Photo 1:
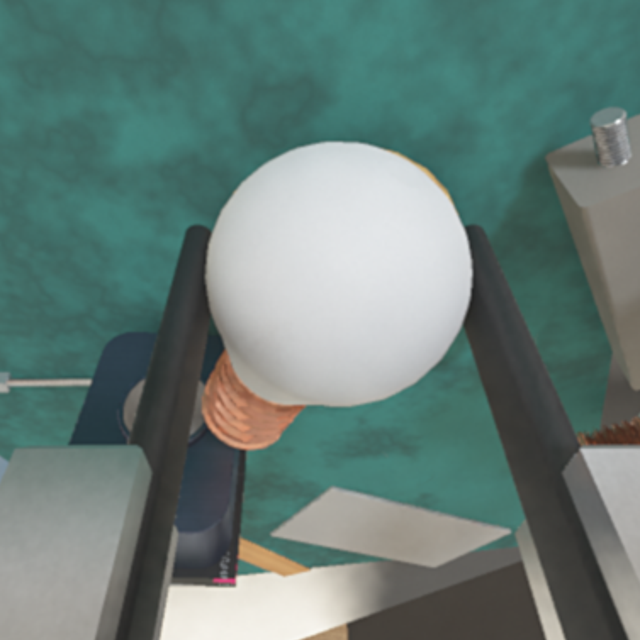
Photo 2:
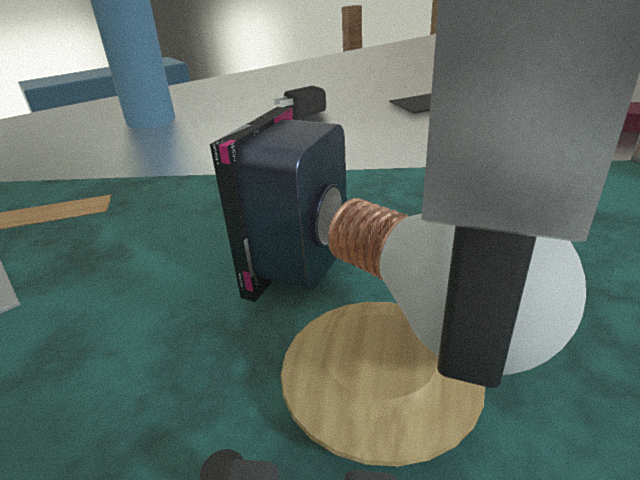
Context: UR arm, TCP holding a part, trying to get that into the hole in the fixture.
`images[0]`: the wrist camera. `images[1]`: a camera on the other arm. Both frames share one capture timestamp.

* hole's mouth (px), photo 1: (167, 405)
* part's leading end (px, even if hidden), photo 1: (243, 408)
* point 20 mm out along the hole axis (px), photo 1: (160, 369)
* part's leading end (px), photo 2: (348, 227)
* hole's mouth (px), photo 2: (330, 216)
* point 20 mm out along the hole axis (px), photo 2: (370, 223)
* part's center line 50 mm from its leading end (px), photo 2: (462, 275)
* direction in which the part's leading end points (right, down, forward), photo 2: [-0.71, -0.33, 0.62]
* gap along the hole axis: 20.0 mm
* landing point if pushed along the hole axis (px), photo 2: (303, 219)
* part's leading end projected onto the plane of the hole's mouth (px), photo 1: (243, 443)
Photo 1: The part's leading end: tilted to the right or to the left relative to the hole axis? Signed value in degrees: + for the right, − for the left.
-19
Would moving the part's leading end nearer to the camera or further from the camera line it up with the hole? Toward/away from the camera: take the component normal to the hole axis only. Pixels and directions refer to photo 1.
further
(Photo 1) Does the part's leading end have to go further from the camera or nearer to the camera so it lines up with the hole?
further
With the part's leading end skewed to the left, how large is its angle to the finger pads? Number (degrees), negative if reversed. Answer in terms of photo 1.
+24
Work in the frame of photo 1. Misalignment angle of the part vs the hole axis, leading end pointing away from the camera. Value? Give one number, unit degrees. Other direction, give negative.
+5
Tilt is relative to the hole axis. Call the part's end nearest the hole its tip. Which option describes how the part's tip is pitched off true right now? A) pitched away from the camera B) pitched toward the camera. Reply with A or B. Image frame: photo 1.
A
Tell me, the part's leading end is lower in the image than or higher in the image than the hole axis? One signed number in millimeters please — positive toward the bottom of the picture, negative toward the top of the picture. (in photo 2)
+3.6
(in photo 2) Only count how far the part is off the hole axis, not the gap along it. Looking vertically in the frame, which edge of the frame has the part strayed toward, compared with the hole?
The bottom edge
